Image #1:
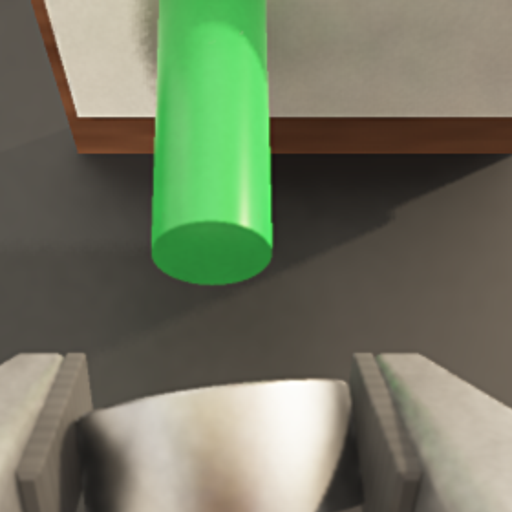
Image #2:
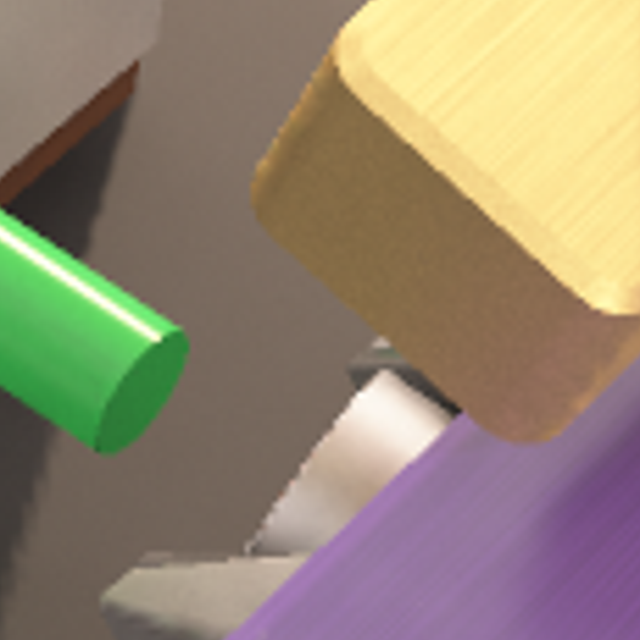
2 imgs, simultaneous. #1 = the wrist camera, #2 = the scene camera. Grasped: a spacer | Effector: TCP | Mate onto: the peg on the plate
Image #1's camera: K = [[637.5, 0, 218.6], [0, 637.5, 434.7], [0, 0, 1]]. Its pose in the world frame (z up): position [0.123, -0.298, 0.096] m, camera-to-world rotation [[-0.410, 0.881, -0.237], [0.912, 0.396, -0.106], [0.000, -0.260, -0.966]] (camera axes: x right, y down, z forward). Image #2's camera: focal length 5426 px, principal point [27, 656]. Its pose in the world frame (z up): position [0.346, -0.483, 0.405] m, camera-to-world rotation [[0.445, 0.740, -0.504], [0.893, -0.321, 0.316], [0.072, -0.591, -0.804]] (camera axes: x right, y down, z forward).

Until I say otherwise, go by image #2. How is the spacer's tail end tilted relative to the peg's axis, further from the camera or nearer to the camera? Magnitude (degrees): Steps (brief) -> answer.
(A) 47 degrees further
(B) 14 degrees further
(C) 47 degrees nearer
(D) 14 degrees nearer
If it were straight, the spacer would be seen about 72° from end-on
It's seen about 86° from end-on
Its tail end leans 86 - 72 = 14° further from the camera, so its leading end points nearer to the camera
=> B
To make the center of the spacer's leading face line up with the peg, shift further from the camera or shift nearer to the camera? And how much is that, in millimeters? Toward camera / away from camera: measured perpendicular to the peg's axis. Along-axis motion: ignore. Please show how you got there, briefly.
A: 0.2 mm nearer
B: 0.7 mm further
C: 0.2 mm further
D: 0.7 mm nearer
Image #2: leading end at [291, 499], peg at [142, 393]
Image #1: leading end at [211, 404], peg at [211, 255]
Let g be the gap along the axis, d the offset away from image #2's camera, and s the offset downward in image #2
s ≈ 0.4 mm
In image #2 it looks 16.1 mm out along the axis: 0.94 g + 0.34 d = 16.1
In image #1 it looks 0.1 mm across the axis (right is positive): 0.58 d - 0.81 s = 0.1
Solving: g = 16.9 mm, d = 0.7 mm
=> D
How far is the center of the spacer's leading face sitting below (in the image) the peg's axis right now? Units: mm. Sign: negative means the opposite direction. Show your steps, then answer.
Leading end at [291, 499], peg at [142, 393]
Gap along the axis ≈ 16.9 mm
Pushed straight on, it lands at [141, 398]
Its miss has a component of 4.2 px toward the bottom of the picture
Scale that way ≈ 11.21 px/mm
Offset = 4.2 / 11.21 = 0.4 mm
=> 0.4
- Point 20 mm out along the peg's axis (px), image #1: [211, 431]
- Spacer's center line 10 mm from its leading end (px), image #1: [224, 499]
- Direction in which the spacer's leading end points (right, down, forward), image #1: [-0.13, -0.99, 0.05]
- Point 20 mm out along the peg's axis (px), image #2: [320, 513]
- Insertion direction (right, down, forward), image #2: [-0.77, -0.54, 0.33]
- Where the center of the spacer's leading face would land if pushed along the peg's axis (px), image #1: [212, 259]
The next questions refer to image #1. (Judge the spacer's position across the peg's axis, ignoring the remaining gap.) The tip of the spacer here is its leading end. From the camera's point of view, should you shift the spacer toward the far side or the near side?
The near side
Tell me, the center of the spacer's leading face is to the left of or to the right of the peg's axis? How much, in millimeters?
0.1 mm right
